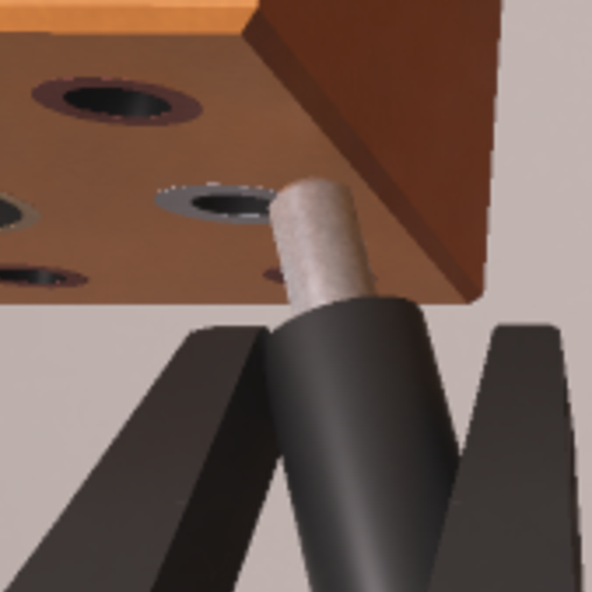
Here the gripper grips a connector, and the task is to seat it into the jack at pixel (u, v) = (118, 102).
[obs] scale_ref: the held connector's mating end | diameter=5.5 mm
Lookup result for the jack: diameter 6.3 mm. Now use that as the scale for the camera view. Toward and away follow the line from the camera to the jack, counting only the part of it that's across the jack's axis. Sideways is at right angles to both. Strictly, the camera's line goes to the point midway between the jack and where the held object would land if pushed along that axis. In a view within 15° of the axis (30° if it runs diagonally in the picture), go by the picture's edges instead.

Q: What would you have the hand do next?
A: Swing the connector's back end 15° left and 17° away from the camera, pivoting on its tip. Shift the connector 12 mm left and 9 mm toward the camera. Then guide it straight in.
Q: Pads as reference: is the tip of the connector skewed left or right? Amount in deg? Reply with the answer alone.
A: left, 20°
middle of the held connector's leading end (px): [308, 191]
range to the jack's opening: 11.9 cm
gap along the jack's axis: 2 mm
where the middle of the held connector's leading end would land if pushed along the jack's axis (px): [311, 157]
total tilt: 22°
